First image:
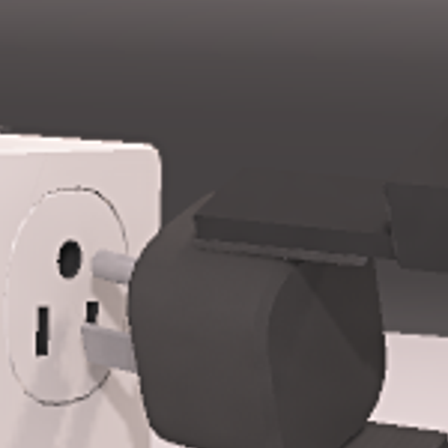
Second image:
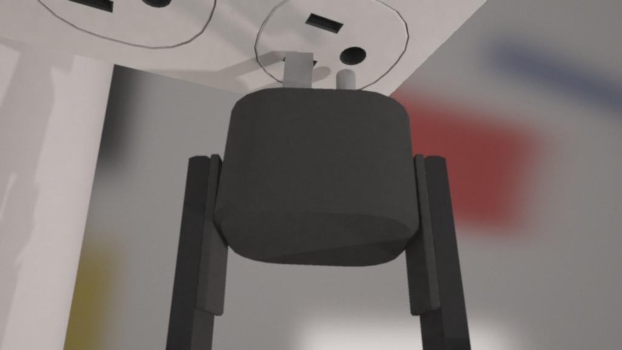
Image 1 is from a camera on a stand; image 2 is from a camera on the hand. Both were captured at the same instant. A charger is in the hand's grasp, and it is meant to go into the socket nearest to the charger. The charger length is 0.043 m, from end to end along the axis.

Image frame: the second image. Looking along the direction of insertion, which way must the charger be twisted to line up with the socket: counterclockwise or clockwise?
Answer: clockwise

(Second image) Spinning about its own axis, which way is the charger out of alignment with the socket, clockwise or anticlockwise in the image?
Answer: It's out anticlockwise.

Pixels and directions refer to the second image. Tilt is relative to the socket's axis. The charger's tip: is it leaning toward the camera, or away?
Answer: away

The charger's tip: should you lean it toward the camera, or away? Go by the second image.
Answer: toward

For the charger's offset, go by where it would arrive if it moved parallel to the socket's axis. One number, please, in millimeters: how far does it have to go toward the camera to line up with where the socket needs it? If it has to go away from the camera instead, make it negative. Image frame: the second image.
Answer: +5.0 mm

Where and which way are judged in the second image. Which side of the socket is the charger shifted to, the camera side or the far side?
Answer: The far side, 5.0 mm.

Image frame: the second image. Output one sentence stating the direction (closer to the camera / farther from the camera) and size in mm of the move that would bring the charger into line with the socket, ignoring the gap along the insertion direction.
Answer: Move it 5.0 mm closer to the camera.

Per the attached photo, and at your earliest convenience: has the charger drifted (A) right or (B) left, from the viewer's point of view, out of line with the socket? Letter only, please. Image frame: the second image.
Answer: B

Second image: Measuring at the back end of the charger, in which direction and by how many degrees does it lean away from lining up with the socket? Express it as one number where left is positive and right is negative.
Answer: +5°

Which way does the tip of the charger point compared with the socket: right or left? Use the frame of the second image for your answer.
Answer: Right

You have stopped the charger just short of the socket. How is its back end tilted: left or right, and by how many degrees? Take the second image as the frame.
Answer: Left, 5°
